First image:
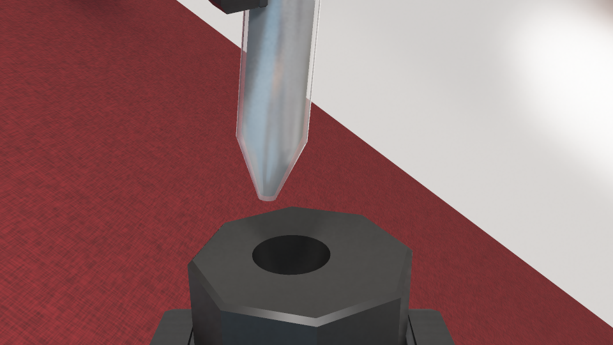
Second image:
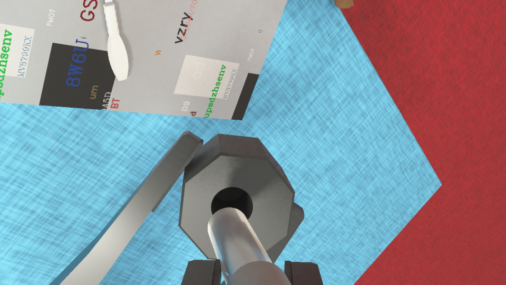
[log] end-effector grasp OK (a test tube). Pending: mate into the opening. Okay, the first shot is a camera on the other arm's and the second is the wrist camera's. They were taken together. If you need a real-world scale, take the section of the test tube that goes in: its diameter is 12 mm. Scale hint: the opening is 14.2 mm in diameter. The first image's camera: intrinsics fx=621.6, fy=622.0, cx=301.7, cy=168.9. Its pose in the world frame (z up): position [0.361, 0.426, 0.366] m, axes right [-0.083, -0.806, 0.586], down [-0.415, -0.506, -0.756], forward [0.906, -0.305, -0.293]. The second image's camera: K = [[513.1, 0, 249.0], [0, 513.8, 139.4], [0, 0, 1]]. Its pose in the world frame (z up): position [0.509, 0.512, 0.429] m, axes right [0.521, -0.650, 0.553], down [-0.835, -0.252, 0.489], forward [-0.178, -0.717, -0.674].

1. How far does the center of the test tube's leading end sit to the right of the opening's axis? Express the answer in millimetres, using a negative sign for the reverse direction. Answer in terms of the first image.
-4
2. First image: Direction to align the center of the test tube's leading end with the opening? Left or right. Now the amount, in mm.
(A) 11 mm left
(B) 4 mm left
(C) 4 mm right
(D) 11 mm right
C
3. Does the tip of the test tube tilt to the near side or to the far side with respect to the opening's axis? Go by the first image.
near side
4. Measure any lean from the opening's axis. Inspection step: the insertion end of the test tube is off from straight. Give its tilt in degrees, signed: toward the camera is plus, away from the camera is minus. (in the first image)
4.4°
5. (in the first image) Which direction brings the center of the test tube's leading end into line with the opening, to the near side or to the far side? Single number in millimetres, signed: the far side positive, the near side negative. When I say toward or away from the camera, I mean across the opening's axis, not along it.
0
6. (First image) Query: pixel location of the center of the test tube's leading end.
(267, 198)
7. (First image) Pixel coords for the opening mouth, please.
(291, 253)
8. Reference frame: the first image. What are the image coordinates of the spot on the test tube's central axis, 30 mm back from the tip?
(281, 21)
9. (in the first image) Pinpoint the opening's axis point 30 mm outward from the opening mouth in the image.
(288, 92)
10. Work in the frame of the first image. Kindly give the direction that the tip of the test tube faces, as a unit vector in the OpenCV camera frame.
[-0.09, 0.95, 0.31]
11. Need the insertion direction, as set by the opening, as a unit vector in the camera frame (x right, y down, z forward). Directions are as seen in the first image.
[0.01, 0.92, 0.38]
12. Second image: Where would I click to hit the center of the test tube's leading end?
(222, 214)
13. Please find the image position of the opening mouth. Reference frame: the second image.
(232, 207)
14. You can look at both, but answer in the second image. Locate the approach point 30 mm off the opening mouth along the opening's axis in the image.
(237, 243)
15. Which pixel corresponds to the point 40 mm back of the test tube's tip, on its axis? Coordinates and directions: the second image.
(248, 271)
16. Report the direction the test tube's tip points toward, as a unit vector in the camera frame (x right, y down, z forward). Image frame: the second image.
[-0.21, -0.20, 0.96]
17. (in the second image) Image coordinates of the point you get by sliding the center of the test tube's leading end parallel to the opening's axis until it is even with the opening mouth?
(221, 202)
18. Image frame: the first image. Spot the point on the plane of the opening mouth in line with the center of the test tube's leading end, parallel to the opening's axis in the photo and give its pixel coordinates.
(268, 255)
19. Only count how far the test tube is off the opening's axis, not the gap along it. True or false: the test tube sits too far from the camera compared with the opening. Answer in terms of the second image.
False
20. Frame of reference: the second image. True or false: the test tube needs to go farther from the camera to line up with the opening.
True
